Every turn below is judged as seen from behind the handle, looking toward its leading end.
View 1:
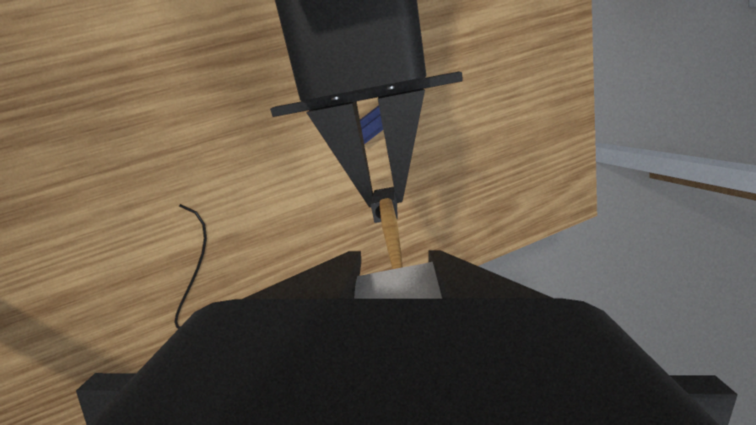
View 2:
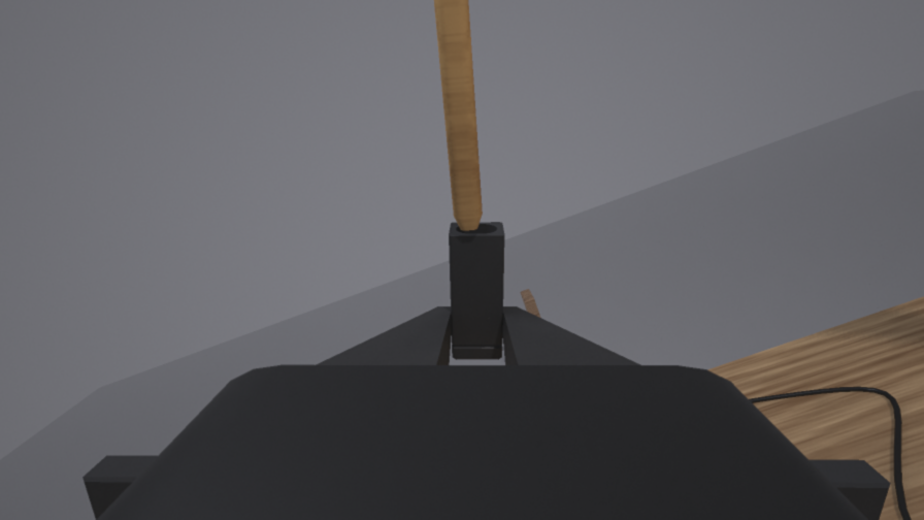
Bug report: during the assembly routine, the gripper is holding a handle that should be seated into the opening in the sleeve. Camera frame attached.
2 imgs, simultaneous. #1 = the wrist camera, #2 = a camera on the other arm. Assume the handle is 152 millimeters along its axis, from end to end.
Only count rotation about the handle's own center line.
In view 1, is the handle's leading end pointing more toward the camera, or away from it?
Away
